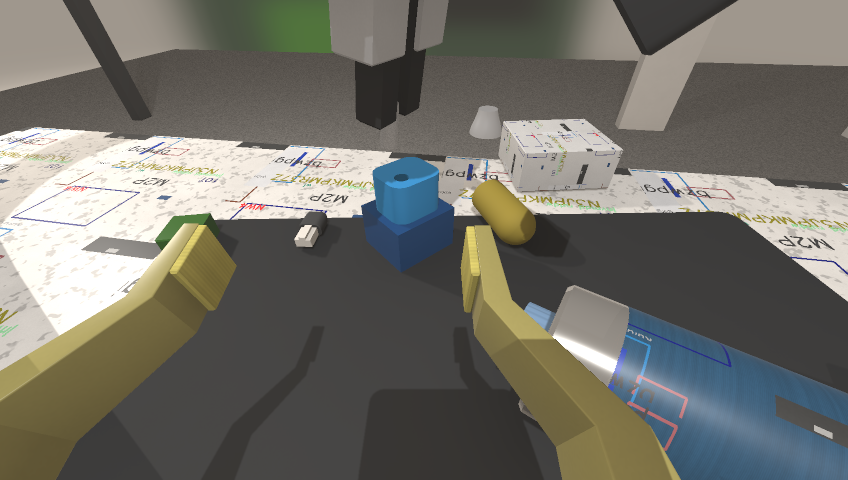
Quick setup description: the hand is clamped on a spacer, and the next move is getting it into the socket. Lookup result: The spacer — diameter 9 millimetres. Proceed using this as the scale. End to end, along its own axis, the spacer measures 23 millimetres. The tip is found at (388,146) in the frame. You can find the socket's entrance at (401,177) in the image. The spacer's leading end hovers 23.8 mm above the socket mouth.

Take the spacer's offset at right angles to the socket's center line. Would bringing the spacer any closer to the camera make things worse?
Yes
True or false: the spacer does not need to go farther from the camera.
False
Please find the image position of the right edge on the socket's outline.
(409,177)
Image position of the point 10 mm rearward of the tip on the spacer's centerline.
(389,127)
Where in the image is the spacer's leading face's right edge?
(397,147)
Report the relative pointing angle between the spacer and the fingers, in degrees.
9.3 deg
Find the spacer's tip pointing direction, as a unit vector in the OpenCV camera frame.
[-0.10, 0.81, 0.58]
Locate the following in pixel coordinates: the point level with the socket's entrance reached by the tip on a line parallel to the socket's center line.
(392,185)
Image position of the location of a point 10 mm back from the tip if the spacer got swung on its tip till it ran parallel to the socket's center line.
(387,128)
